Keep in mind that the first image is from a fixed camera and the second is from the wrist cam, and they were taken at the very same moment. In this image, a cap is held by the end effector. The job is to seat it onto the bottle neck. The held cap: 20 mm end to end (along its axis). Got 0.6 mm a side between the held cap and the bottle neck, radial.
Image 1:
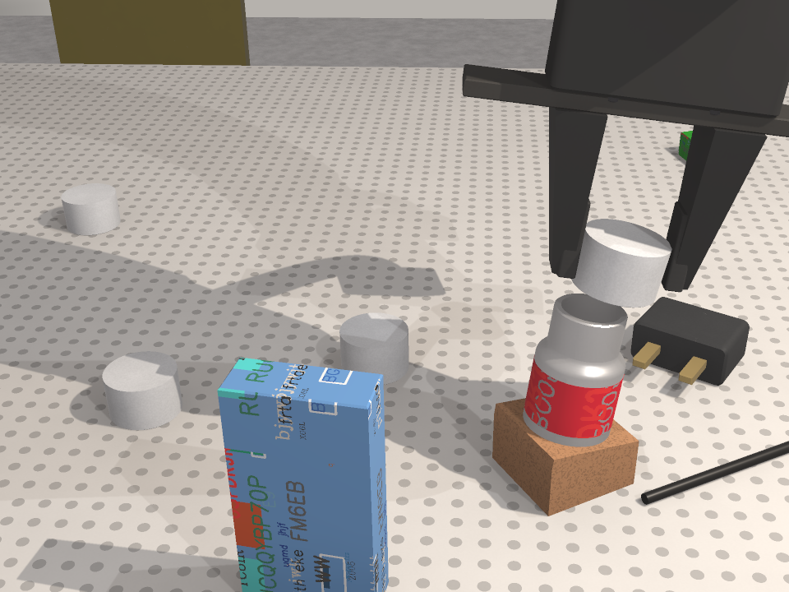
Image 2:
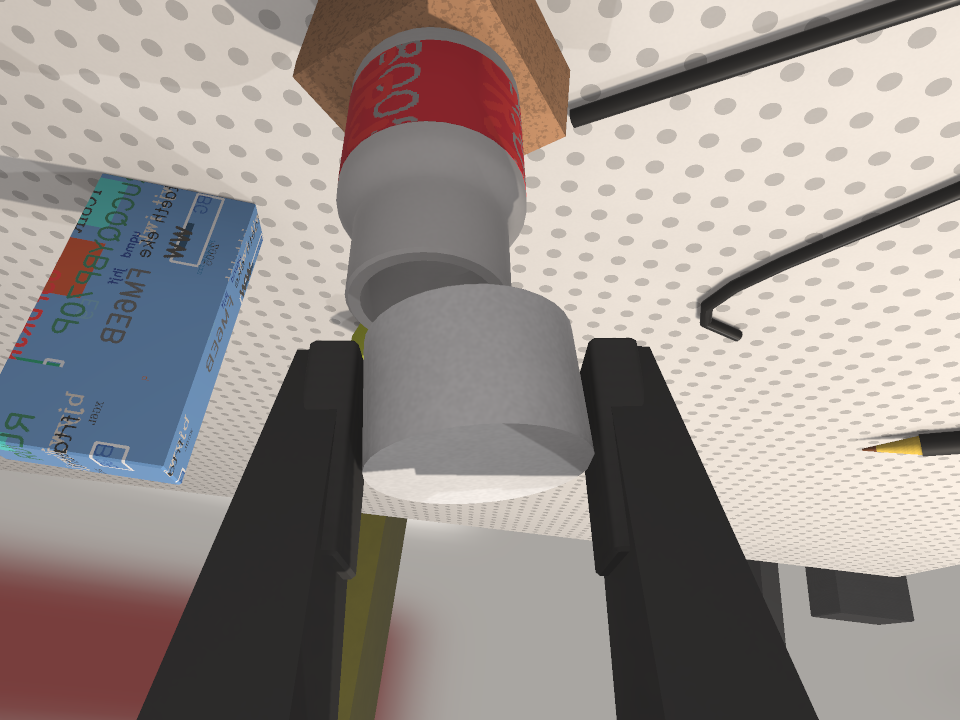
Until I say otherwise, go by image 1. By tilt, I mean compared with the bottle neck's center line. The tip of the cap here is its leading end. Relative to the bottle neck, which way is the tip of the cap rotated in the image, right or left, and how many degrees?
Left, 4 degrees
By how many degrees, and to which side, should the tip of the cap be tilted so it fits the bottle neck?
4° to the right
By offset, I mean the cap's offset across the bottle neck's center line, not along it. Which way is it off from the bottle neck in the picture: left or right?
Right
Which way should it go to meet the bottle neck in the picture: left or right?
Left
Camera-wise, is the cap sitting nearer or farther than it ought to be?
farther
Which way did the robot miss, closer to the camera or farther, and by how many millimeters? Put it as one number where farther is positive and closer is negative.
+3.4 mm
